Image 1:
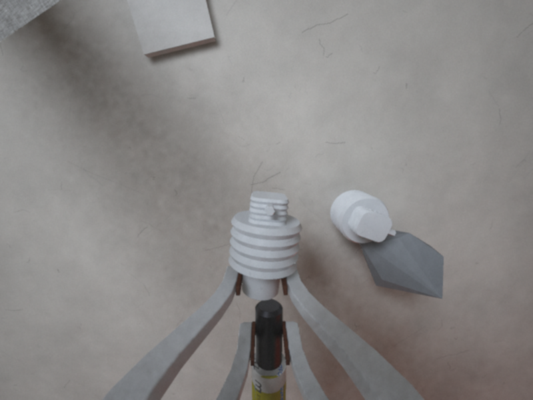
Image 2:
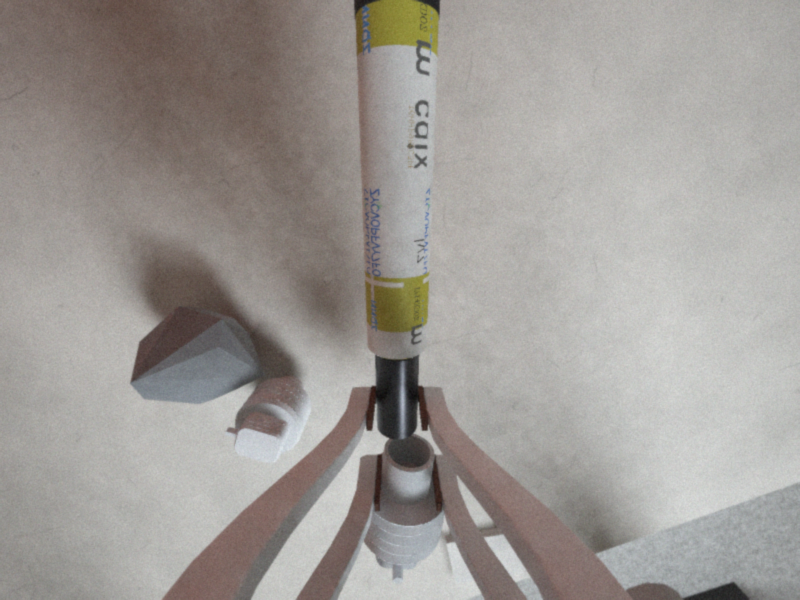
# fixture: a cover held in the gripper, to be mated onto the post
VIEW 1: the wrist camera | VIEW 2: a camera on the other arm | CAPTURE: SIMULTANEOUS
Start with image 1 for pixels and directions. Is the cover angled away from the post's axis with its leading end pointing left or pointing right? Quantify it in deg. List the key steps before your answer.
Leading end at (260, 288)
50 mm back along its center line: (268, 206)
If it were straight, that would be at (259, 205)
The difference has a component of 8.7 px right
At about 1.83 px/mm, that's 8.7 / 1.83 = 4.8 mm
Its back end leans asin(4.8 / 50) = 6° that way, so its leading end points left
Final answer: 6° left
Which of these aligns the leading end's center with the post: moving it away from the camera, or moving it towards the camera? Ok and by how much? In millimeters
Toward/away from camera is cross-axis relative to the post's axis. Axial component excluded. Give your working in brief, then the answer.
Image 1: leading end at (260, 288), post at (268, 305)
Image 2: leading end at (409, 450), post at (397, 428)
Let g be the gap along the axis, d the offset away from image 1's camera, and s the offset to the right in image 1
s ≈ -5.2 mm
In image 1 it looks 8.5 mm out along the axis: 0.82 g + 0.58 d + 0.01 s = 8.5
In image 2 it looks 8.9 mm out along the axis: 0.74 g - 0.67 d + 0.01 s = 8.9
Solving: g = 11.2 mm, d = -1.0 mm
Final answer: 1.0 mm away
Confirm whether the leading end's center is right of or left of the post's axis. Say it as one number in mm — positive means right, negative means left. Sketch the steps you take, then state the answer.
Leading end at (260, 288), post at (268, 305)
Gap along the axis ≈ 11.2 mm
Pushed straight on, it lands at (260, 306)
Its miss has a component of 8.7 px left
Scale that way ≈ 1.67 px/mm
Offset = 8.7 / 1.67 = 5.2 mm
Final answer: -5.2
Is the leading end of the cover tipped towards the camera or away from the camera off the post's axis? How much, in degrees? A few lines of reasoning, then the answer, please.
If it were straight, the cover would be seen about 58° from end-on
It's seen about 57° from end-on
Its back end leans 58 - 57 = 1° towards the camera, so its leading end points away from the camera
Final answer: 1° away
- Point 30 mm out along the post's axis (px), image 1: (269, 257)
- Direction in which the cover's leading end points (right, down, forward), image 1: [-0.09, 0.98, 0.19]
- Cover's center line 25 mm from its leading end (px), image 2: (403, 494)
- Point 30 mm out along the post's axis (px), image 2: (397, 481)
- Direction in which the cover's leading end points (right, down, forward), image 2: [0.10, -0.94, -0.33]
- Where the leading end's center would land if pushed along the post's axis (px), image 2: (409, 429)
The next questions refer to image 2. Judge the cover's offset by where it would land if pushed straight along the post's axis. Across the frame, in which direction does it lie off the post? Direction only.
right
